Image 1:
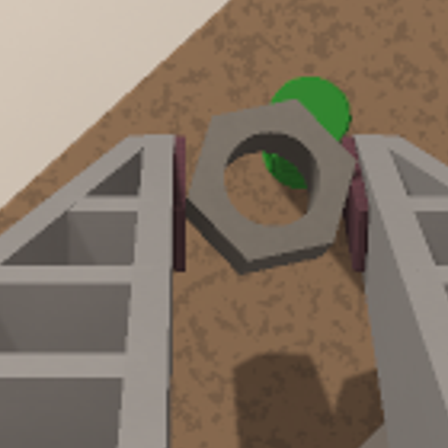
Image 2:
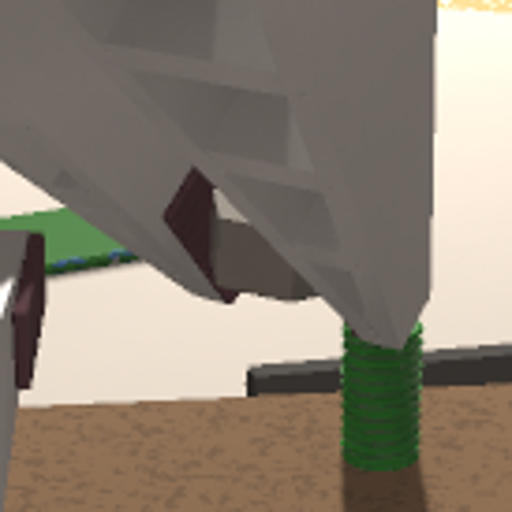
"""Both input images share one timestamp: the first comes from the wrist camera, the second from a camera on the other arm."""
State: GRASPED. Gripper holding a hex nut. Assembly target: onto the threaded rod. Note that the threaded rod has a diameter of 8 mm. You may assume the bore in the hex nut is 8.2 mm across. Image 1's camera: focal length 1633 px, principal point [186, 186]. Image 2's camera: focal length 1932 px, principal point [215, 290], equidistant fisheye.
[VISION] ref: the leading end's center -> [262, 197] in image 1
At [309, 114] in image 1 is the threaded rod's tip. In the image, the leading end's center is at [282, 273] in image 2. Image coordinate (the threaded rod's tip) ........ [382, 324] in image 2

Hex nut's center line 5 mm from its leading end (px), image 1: [269, 183]
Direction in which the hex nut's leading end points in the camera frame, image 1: [-0.08, 0.24, 0.97]
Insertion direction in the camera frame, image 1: [0.00, 0.23, 0.97]
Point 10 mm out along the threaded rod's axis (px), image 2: [384, 225]
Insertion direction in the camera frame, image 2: [0.01, 0.94, 0.34]
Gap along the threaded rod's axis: 7 mm
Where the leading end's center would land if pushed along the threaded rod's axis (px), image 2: [282, 342]
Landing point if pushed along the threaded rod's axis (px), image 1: [259, 214]
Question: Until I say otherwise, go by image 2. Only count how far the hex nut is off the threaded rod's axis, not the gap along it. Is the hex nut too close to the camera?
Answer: Yes.
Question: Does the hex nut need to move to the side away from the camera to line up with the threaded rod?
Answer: Yes
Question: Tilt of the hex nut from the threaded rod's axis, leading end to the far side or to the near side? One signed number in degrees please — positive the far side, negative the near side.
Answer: 2
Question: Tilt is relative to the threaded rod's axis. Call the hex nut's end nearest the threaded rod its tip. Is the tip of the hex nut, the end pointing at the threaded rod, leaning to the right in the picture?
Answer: No
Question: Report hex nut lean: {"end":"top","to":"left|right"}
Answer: {"end":"top","to":"right"}
